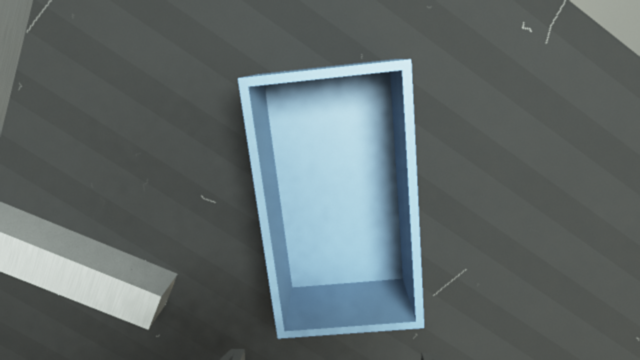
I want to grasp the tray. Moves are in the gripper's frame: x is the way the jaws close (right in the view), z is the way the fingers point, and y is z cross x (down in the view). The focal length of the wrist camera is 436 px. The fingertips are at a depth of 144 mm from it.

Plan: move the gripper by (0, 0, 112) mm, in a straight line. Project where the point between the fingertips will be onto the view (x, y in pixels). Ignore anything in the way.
(333, 229)

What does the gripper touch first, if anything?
The tray

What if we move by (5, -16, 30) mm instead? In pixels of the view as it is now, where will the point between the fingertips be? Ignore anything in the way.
(345, 273)
